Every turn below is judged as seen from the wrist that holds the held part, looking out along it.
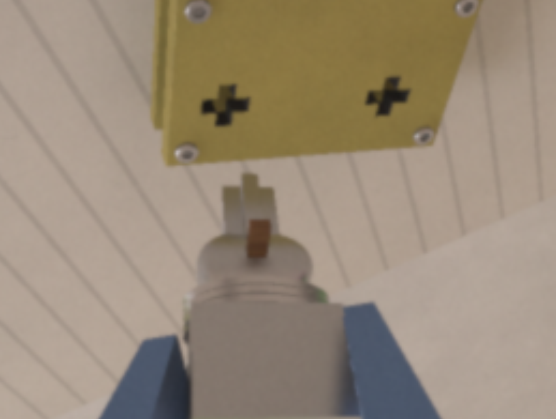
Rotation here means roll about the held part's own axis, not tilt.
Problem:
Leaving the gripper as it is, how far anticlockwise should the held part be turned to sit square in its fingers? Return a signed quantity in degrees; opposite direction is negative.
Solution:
+15
